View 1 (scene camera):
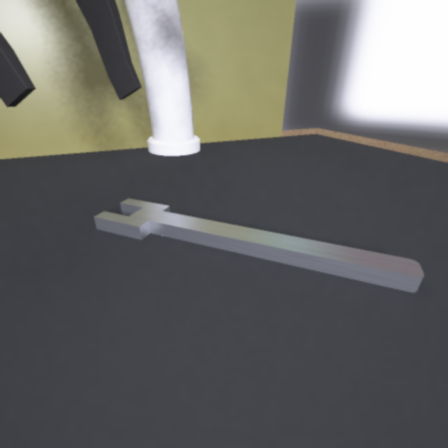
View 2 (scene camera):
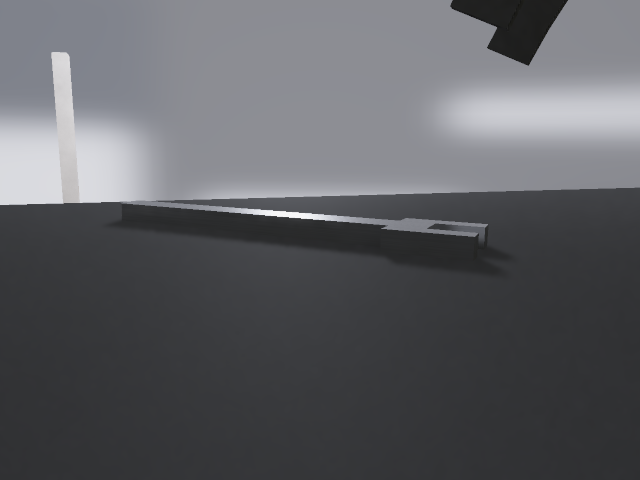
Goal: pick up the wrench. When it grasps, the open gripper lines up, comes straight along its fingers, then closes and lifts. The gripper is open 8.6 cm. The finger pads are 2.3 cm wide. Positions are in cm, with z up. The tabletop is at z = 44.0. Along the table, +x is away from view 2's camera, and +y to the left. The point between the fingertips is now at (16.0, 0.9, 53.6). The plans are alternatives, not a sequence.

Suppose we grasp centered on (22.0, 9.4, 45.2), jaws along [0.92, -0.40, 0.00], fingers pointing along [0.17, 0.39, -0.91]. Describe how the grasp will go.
It's held firmly, and lifts cleanly.

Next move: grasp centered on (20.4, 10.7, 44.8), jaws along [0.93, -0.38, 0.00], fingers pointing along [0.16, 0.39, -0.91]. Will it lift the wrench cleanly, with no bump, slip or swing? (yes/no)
yes

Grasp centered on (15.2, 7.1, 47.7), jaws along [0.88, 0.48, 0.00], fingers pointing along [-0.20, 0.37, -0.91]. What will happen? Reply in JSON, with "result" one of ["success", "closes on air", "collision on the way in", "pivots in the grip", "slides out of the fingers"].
{"result": "closes on air"}

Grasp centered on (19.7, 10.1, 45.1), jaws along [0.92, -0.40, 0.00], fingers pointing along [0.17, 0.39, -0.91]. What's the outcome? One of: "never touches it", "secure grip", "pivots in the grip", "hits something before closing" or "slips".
secure grip

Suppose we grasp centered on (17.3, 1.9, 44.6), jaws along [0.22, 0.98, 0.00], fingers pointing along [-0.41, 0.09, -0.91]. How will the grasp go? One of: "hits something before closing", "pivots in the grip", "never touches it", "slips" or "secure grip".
hits something before closing

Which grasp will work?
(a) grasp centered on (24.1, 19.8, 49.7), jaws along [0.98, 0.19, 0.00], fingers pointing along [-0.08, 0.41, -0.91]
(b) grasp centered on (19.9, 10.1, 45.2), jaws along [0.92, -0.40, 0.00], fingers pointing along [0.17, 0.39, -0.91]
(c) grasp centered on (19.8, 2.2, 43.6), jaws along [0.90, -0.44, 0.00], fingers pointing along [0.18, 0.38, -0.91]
(b)
